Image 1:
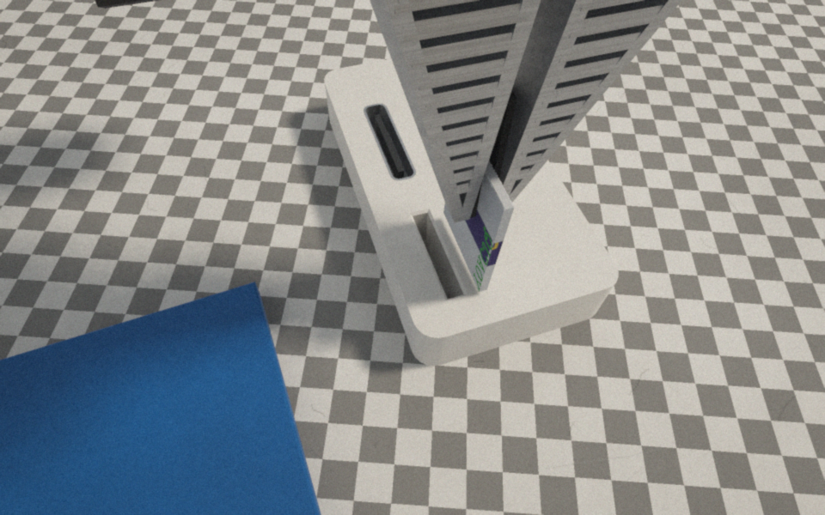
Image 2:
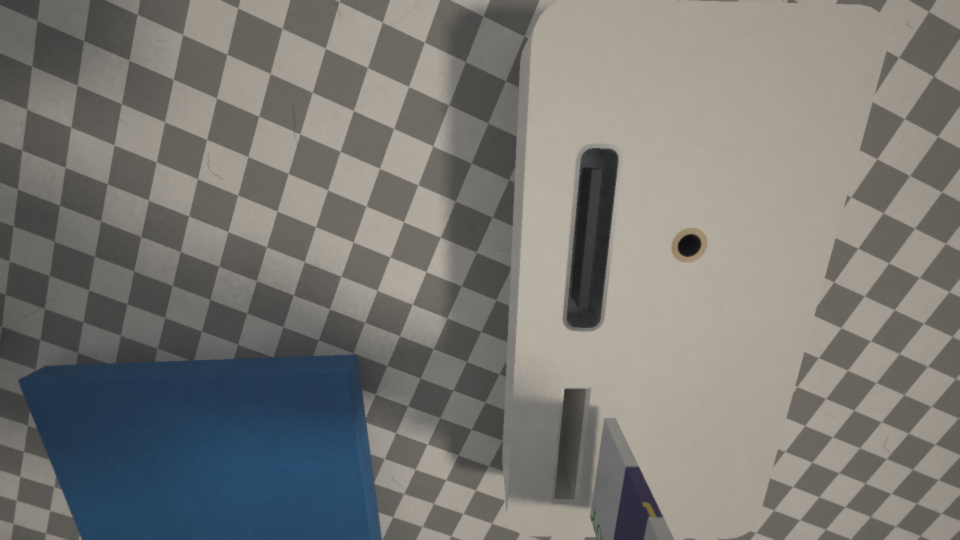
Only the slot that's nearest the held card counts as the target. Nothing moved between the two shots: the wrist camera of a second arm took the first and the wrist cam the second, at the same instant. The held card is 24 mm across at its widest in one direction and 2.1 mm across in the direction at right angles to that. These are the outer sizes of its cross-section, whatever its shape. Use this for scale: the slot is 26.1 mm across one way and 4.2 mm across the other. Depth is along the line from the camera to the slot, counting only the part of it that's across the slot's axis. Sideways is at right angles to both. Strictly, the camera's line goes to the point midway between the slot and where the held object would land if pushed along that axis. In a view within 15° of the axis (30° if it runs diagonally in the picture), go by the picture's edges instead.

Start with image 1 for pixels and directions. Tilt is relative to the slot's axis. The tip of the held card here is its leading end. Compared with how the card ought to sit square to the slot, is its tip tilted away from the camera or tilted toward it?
Away from the camera
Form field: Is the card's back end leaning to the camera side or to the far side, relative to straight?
The back end leans 2° to the camera side.
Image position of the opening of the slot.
(437, 251)
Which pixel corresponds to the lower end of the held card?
(464, 249)
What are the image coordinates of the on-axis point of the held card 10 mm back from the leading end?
(469, 226)
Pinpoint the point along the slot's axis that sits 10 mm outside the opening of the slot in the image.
(439, 227)
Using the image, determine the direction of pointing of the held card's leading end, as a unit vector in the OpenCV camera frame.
[-0.04, 0.53, 0.85]
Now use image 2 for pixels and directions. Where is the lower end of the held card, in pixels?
(601, 469)
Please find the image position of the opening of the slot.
(570, 448)
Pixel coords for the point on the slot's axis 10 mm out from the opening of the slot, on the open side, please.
(582, 488)
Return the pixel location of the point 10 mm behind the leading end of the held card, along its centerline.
(618, 514)
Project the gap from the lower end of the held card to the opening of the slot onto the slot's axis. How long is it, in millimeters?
2.2 mm
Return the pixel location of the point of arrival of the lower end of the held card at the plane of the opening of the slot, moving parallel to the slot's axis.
(598, 460)
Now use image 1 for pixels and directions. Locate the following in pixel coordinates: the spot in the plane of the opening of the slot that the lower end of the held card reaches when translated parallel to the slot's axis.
(463, 254)
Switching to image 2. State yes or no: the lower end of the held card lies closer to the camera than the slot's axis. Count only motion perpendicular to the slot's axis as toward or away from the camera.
No
